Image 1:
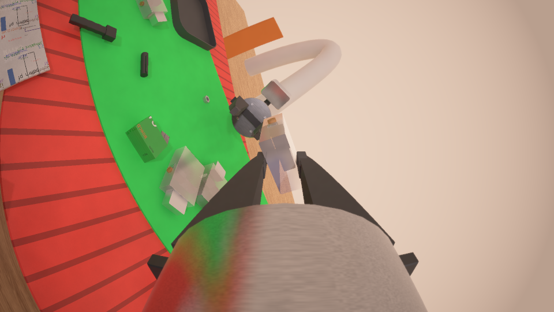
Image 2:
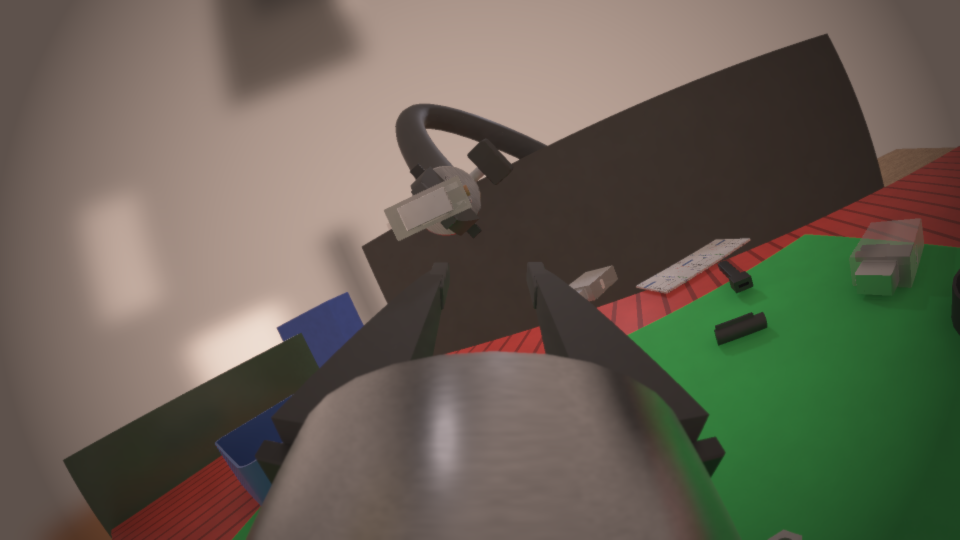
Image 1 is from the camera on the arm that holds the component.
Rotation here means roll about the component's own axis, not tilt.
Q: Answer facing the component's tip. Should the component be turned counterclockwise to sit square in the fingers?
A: yes
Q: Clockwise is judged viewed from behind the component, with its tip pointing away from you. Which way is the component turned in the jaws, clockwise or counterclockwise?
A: counterclockwise
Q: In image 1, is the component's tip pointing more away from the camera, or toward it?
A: away
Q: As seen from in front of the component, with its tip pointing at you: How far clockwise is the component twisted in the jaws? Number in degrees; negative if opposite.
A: 19
